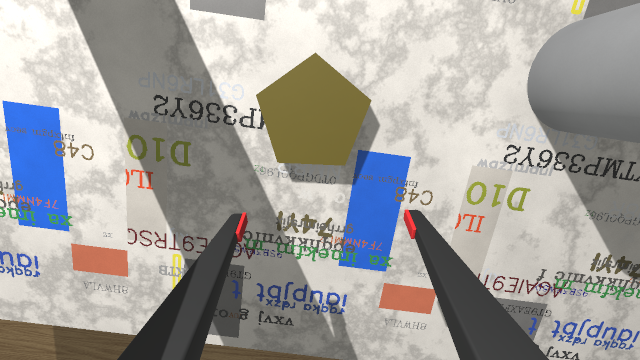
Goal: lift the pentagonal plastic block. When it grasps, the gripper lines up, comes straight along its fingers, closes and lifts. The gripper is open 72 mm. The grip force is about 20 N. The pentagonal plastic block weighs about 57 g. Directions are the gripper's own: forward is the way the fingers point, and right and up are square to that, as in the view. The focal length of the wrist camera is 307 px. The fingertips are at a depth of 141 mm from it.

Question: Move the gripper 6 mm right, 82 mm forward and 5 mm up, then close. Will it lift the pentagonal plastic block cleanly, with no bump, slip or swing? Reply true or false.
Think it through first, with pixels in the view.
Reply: Open fingertips: [279, 138] and [384, 135]
Their height above the table: 12 mm
Way in: a finger hits the pentagonal plastic block at [278, 144].
Answer: false
